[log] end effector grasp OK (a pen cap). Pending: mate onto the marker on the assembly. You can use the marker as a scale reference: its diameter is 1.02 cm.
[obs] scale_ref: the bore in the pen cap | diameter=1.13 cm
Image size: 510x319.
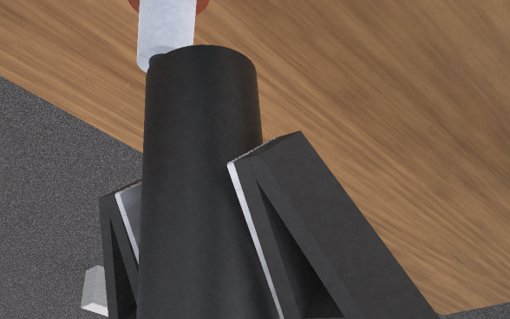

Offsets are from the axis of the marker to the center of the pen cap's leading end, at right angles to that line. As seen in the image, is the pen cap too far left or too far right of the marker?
Too far right
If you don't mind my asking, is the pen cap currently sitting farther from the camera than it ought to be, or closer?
closer
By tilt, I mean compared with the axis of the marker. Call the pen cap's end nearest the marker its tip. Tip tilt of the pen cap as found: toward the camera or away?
As found, the tip is tilted 2° away from the camera.
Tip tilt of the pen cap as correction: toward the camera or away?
As correction, the tip should be tilted 2° toward the camera.
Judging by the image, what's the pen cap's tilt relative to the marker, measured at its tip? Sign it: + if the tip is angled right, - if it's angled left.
-2°
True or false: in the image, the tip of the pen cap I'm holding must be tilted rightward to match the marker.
True
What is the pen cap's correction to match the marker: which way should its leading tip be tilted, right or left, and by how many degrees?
Right, 2 degrees
